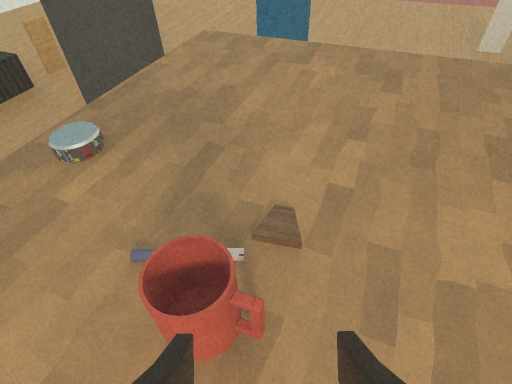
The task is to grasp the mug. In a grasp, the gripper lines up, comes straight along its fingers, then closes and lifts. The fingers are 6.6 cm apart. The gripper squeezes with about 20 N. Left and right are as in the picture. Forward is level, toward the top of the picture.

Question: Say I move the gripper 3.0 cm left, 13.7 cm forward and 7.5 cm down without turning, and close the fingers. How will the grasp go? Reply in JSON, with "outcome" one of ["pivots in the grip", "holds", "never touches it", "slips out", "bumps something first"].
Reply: {"outcome": "never touches it"}

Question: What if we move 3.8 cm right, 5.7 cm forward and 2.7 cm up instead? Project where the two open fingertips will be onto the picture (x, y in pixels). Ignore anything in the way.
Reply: (271, 224) and (397, 221)

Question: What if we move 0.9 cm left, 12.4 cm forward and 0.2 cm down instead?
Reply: (206, 181) and (294, 179)

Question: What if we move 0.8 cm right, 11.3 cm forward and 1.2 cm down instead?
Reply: (229, 200) and (318, 198)

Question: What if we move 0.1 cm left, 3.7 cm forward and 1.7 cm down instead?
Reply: (206, 301) and (319, 299)
